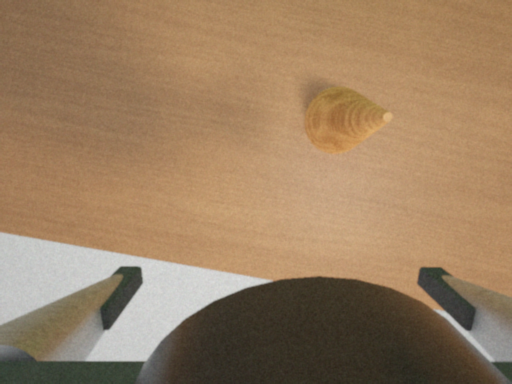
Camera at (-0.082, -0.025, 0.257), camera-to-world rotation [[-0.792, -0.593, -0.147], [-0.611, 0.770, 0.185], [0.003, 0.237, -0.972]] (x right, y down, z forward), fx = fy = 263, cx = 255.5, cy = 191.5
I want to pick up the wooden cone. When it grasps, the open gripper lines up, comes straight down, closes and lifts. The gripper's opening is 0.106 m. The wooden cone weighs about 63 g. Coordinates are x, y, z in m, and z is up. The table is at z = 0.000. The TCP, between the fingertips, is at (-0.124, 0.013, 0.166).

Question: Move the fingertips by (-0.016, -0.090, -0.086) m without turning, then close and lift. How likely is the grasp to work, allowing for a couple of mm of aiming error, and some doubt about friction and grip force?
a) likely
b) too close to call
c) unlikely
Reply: a

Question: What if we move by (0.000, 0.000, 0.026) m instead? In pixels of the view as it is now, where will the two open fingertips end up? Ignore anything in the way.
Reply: (105, 324) and (470, 325)

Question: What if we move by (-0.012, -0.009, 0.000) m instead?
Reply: (180, 275) and (455, 275)

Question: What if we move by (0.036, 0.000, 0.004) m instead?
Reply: (50, 224) and (351, 225)

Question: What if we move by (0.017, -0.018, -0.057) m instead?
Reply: (174, 182) and (359, 182)
